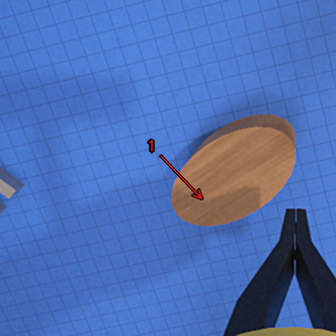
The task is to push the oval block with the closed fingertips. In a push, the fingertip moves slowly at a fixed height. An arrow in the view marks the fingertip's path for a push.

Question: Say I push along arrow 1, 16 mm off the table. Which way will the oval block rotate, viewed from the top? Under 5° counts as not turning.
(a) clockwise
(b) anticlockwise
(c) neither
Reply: b
